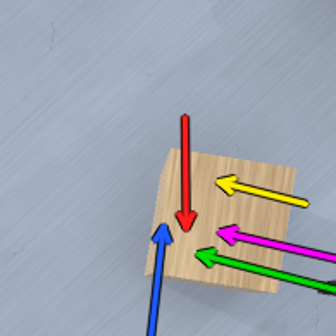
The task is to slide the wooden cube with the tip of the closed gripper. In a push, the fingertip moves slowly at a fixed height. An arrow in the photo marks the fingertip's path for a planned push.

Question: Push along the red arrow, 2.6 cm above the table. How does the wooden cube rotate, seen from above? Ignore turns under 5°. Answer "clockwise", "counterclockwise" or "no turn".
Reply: counterclockwise
